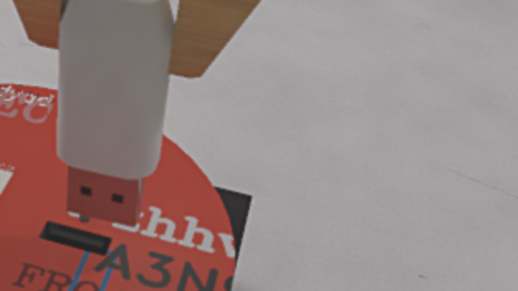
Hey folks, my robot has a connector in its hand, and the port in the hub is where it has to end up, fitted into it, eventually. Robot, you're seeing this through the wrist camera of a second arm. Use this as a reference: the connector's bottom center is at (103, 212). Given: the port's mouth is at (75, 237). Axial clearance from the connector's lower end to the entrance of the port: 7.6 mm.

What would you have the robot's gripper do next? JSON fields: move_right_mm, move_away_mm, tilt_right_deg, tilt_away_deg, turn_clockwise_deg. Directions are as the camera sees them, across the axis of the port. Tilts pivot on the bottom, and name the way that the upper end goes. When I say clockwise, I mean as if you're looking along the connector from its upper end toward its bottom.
{"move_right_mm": -4.4, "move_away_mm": 0.8, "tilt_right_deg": 2, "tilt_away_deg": -1, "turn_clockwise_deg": 0}

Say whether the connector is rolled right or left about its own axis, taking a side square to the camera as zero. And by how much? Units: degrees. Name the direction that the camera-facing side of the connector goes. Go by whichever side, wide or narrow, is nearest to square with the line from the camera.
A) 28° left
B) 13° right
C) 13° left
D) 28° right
C
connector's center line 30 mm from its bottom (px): (115, 57)
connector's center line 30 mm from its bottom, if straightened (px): (121, 59)
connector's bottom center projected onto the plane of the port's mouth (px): (100, 243)
